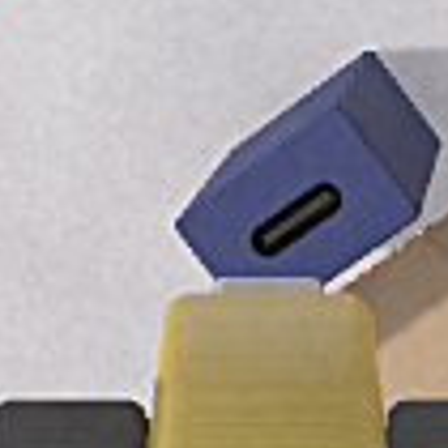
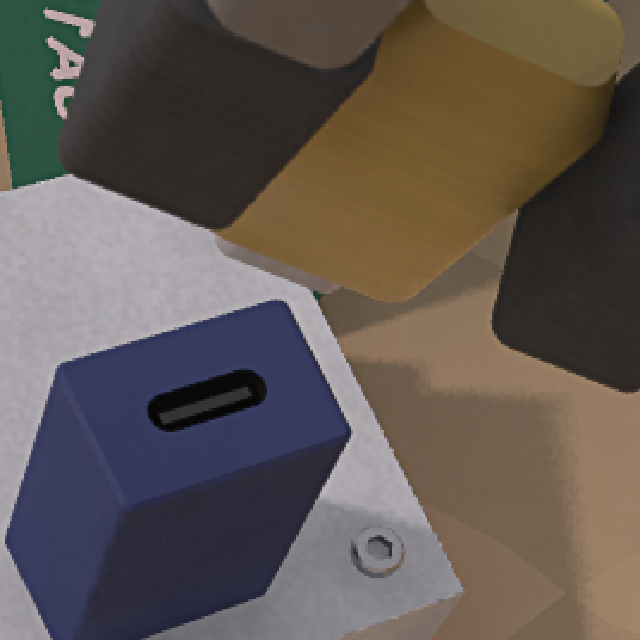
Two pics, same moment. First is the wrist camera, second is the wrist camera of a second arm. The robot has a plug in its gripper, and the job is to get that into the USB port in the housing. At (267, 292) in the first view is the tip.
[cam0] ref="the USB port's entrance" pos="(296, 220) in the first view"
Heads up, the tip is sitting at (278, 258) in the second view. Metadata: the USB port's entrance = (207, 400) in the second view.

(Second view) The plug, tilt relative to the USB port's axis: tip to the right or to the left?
Left
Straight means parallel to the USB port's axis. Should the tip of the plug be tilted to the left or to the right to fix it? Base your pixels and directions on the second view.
The tip should be tilted to the right.
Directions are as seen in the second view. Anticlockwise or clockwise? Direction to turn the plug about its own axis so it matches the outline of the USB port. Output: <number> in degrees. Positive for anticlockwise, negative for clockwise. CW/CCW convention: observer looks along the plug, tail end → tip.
38
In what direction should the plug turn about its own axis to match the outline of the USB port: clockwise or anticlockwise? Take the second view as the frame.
Anticlockwise
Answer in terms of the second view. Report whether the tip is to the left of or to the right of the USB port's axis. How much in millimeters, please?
Right, 0.6 mm
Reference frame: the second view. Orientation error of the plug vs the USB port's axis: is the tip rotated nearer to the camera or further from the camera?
Further
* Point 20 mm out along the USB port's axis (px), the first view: (262, 281)
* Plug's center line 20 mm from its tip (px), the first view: (267, 417)
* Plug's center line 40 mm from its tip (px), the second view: (518, 18)
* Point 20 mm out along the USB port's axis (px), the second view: (265, 262)
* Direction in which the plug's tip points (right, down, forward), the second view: [-0.49, 0.15, 0.86]
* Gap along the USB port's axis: 21.6 mm
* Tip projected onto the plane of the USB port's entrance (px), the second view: (214, 407)
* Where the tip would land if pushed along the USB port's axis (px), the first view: (302, 224)
